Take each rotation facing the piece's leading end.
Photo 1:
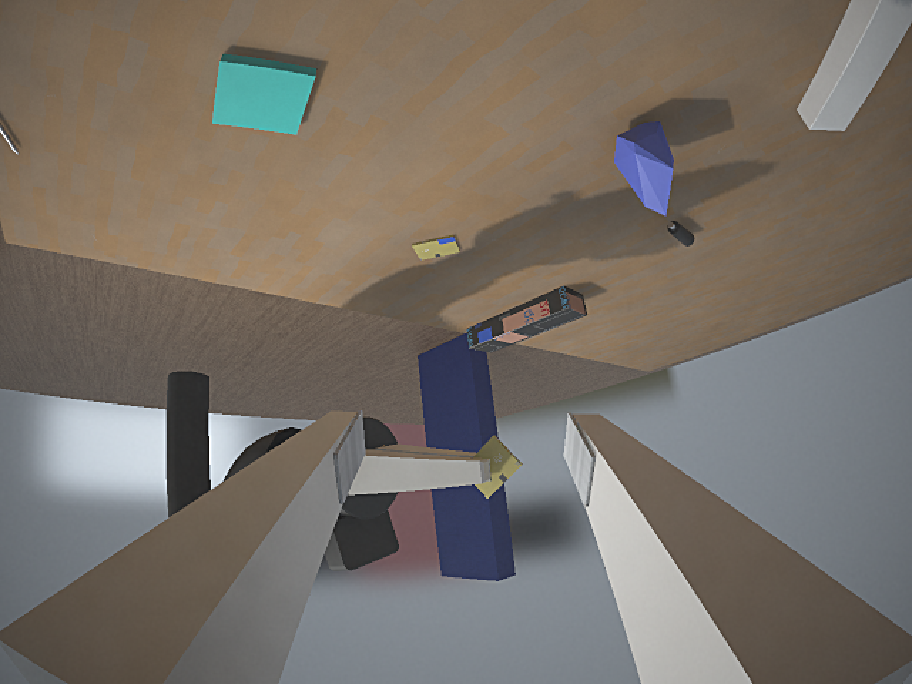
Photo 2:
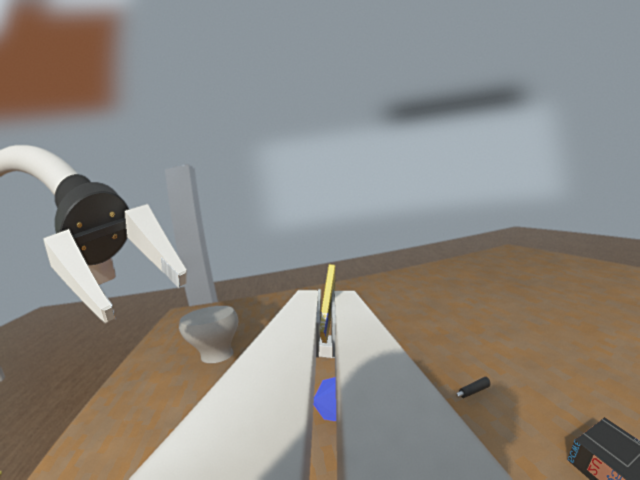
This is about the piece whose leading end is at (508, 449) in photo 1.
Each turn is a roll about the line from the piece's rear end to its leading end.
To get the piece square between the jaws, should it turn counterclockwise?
No

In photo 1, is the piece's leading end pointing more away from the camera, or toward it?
Toward

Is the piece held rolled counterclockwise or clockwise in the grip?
Counterclockwise
